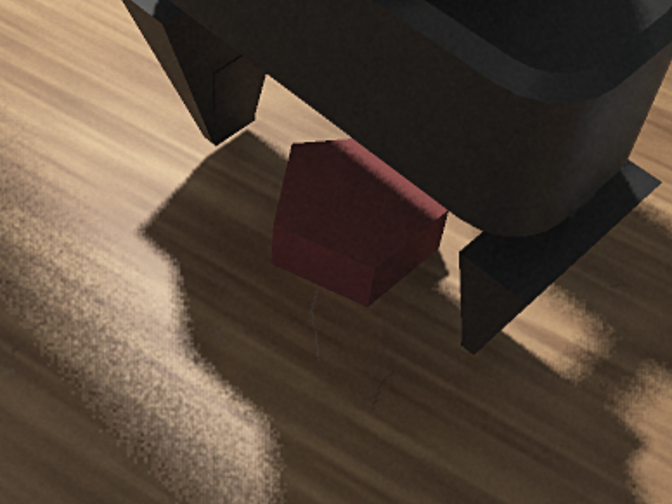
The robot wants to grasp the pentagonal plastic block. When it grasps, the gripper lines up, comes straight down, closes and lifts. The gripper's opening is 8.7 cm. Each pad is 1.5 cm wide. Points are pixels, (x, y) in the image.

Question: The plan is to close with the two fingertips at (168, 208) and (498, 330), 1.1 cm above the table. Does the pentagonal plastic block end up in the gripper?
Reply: Yes
